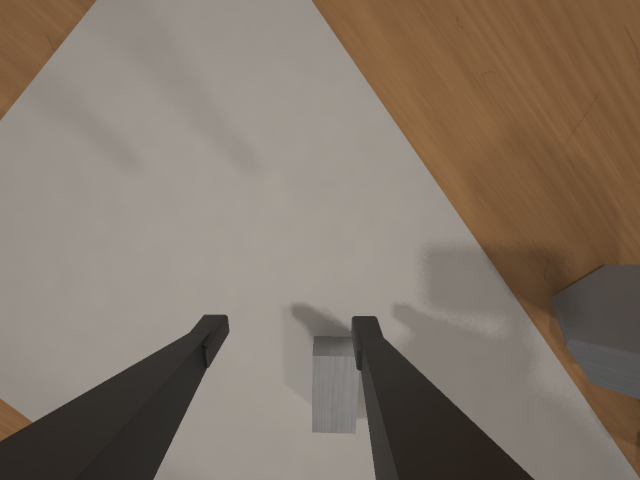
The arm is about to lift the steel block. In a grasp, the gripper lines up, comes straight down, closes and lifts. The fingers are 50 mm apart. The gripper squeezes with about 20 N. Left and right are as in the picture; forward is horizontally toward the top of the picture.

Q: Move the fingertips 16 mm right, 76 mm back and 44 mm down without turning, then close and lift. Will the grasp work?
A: Yes.
